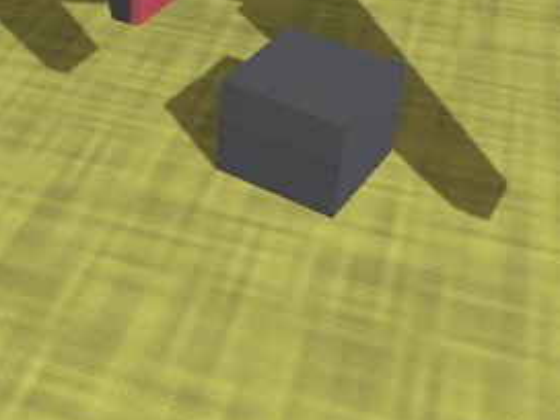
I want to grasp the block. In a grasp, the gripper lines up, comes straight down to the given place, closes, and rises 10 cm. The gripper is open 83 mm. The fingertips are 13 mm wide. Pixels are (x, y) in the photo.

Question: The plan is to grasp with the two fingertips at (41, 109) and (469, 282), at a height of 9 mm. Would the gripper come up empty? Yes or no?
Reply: Yes
